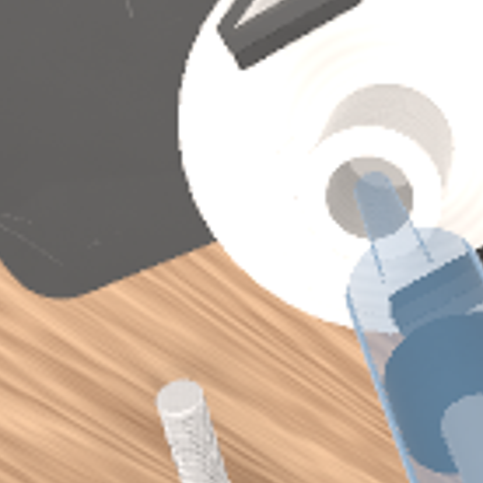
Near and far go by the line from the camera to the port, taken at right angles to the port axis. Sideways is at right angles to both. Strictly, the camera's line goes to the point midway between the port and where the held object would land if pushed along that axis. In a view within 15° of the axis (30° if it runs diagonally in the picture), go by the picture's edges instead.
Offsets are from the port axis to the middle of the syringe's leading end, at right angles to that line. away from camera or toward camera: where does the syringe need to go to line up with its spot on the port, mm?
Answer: away from camera, 1.5 mm
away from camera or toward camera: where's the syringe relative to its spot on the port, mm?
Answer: toward camera, 1.5 mm
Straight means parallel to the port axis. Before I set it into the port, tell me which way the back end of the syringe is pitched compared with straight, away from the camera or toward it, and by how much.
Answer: Away from the camera by 2.7°
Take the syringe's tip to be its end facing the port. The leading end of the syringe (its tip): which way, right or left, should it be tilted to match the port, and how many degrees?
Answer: Right, 21.4°
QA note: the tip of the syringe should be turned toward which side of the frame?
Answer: Right
